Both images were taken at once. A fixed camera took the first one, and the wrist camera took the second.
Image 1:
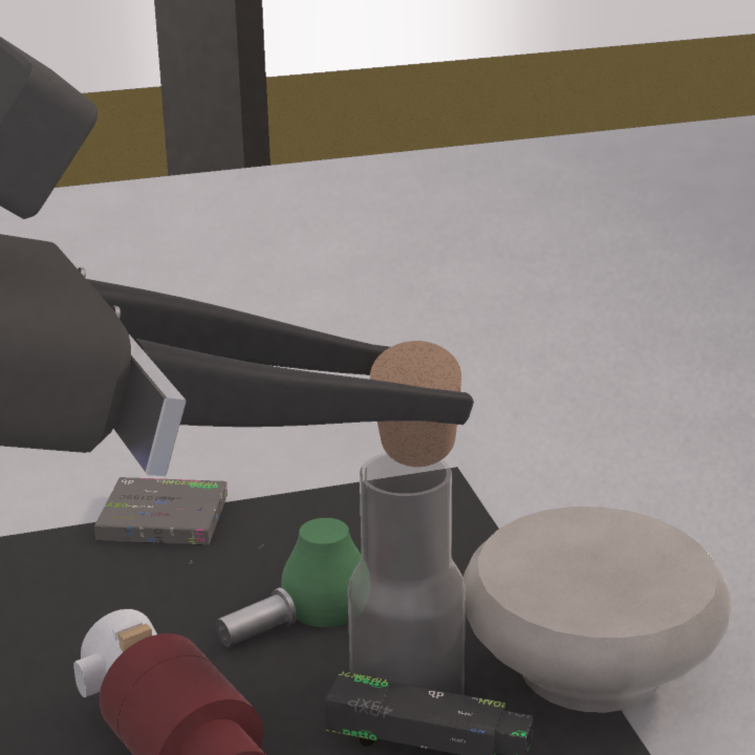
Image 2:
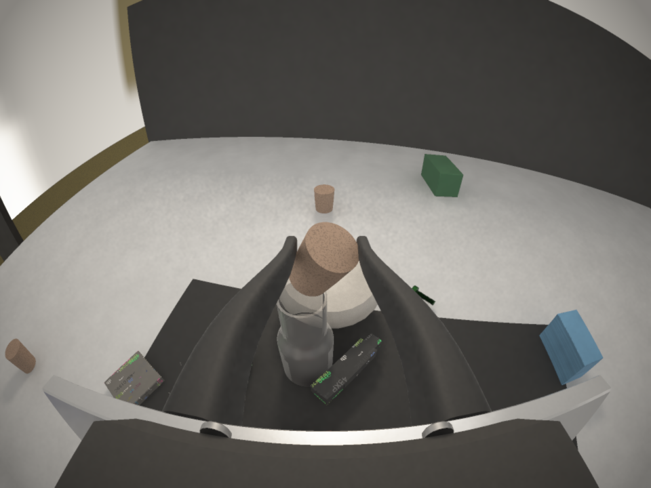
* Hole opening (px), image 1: [405, 472]
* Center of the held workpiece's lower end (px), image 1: [418, 435]
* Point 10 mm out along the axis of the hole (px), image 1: [405, 447]
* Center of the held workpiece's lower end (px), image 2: [309, 276]
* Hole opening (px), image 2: [301, 297]
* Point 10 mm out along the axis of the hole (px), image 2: [300, 286]
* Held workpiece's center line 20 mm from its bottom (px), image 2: [322, 260]
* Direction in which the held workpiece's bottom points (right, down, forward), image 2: [-0.41, 0.53, 0.74]
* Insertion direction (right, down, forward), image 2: [-0.01, 0.77, 0.64]
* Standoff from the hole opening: 17 mm
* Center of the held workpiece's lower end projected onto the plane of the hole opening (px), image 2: [310, 294]
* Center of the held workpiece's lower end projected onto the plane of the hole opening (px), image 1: [418, 477]
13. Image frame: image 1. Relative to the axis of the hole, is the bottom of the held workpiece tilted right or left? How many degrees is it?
1° right
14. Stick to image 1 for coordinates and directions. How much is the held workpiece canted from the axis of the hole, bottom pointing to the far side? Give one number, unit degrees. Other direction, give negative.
27
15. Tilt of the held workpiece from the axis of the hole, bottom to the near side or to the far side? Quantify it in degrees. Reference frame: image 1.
27° to the far side
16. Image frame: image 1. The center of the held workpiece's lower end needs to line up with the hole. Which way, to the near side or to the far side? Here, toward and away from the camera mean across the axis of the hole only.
Far side
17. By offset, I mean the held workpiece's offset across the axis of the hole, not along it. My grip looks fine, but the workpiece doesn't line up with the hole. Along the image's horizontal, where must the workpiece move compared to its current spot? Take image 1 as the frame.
To the left of it.
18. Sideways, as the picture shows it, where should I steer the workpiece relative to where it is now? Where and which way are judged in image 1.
Further left
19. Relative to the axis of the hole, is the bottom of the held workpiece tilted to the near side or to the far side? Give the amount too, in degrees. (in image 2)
17° to the far side
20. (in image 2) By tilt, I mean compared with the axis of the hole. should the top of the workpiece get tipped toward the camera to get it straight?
no
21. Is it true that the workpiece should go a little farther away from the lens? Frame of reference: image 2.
No
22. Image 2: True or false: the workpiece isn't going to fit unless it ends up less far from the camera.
True
